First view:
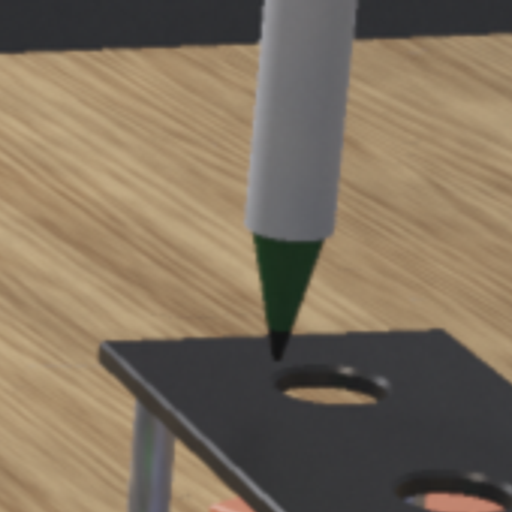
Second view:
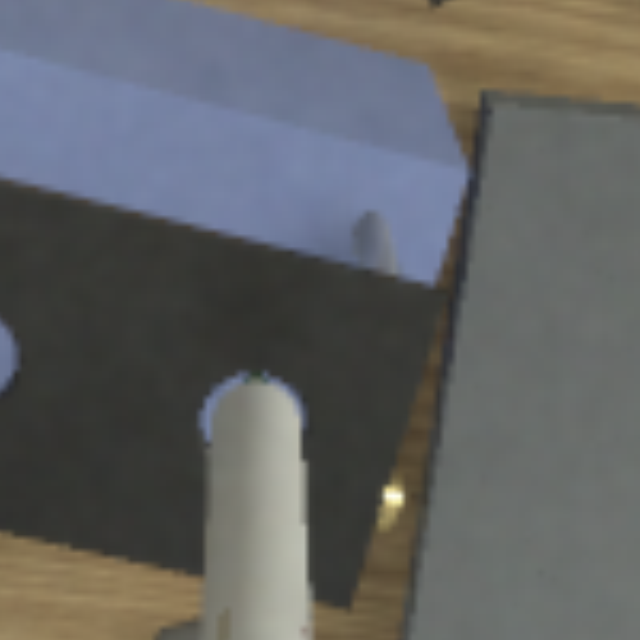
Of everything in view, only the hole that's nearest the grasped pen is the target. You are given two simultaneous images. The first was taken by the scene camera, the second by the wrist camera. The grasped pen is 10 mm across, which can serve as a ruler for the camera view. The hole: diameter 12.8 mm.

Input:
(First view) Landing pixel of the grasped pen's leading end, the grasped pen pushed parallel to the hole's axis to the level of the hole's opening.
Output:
[274, 391]
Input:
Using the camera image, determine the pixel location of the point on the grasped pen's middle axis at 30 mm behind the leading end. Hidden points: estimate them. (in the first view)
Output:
[301, 102]
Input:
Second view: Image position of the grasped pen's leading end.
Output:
[255, 375]
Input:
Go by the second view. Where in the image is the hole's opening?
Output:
[253, 425]
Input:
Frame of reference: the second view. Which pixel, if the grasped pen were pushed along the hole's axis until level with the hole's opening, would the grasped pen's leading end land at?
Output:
[255, 364]
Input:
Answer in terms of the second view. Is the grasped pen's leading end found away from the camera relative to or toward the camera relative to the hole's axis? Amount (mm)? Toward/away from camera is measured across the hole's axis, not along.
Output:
toward, 7.7 mm
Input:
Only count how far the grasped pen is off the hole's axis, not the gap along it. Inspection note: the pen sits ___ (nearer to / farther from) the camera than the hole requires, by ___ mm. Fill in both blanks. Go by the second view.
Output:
Nearer to, 7.7 mm
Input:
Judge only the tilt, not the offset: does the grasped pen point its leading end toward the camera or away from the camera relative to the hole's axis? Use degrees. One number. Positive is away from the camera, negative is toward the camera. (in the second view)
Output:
0
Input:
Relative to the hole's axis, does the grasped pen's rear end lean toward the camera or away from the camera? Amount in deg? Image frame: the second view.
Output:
0°
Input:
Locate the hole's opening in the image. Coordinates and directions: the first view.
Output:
[331, 384]
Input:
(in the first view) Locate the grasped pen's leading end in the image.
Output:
[276, 360]
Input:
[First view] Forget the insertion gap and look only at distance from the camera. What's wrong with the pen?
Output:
Too close to the camera.
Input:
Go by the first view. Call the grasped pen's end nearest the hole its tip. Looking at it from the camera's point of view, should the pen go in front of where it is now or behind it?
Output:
behind
